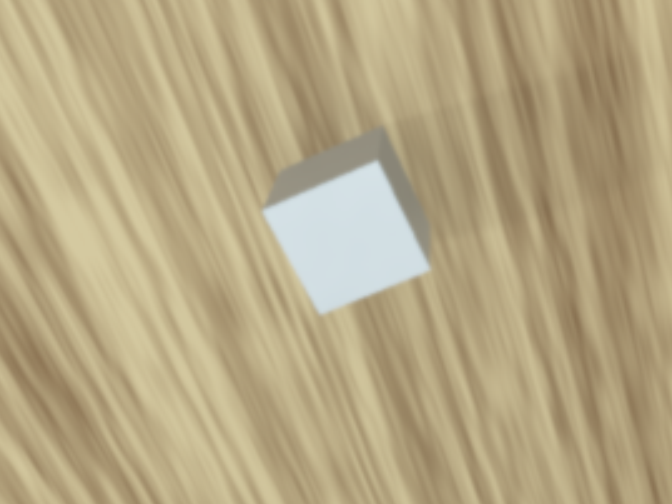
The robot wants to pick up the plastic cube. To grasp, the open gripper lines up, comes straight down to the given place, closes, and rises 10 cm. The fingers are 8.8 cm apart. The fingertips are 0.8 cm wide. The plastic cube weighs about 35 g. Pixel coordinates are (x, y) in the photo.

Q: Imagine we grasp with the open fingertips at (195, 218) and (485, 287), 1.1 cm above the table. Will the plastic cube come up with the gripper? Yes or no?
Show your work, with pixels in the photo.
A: Way in: clear.
The fingers overlap it by 2.2 cm from their tips.
They meet a corner or a slope.
That's too steep for friction to hold.
Answer: No
